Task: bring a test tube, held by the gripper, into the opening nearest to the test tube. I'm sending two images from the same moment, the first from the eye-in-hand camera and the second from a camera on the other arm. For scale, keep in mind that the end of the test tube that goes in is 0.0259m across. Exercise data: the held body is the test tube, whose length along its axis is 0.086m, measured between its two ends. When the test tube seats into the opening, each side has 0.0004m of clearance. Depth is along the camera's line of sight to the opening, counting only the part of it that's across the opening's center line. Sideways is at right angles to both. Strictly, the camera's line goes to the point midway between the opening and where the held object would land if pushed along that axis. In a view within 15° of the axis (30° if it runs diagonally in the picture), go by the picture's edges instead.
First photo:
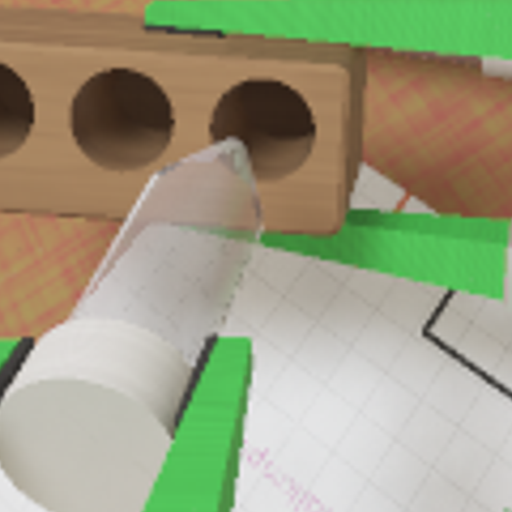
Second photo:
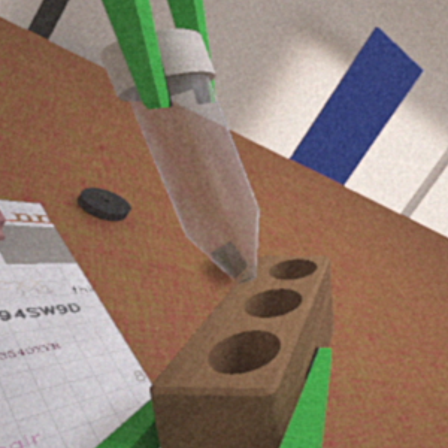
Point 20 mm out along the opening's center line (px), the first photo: (246, 154)
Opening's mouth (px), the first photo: (262, 130)
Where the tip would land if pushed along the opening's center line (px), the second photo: (255, 348)
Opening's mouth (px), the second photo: (245, 350)
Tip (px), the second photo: (247, 280)
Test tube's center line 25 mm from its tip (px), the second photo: (221, 217)
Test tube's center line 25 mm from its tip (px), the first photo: (200, 218)
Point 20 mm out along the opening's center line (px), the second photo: (239, 303)
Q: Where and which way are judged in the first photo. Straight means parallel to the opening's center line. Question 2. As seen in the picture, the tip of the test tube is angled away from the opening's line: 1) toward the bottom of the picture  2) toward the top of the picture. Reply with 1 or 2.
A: 2
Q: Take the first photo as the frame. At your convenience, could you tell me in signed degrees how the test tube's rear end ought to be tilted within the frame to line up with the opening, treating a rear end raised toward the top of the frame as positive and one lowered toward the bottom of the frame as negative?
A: +16.6°
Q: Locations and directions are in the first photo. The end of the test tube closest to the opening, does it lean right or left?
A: It leans right.
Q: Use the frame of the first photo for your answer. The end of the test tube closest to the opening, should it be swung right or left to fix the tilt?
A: It should be swung left.
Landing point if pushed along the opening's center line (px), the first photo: (257, 117)
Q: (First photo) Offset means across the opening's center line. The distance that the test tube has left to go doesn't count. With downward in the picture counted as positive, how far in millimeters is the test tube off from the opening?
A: -3 mm
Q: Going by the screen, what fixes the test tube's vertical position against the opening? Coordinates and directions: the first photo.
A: Bring it lower
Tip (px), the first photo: (233, 150)
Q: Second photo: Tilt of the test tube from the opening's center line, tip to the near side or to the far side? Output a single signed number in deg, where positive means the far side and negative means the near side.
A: -10.3
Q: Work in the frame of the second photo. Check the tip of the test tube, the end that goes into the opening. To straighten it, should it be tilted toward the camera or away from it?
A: Away from it
